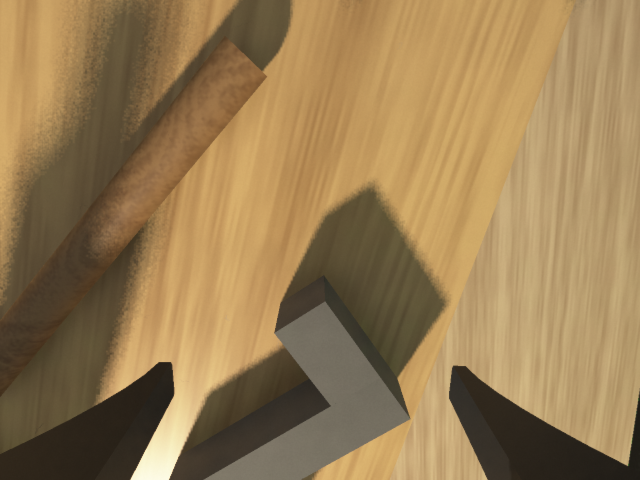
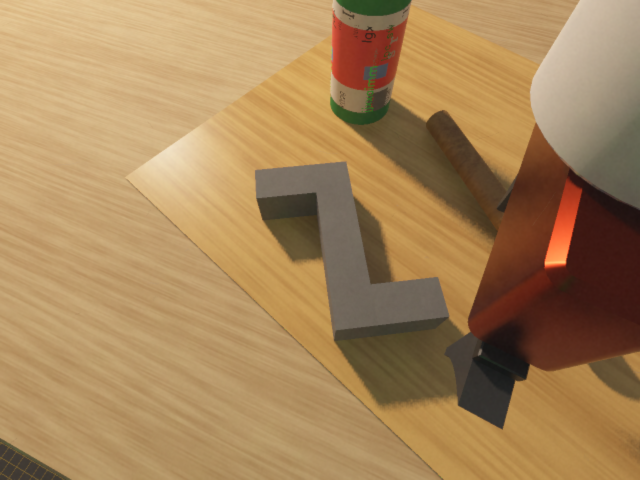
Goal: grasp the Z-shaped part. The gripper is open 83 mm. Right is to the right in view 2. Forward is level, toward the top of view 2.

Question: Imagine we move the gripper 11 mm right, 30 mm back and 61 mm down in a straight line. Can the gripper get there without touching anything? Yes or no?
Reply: Yes
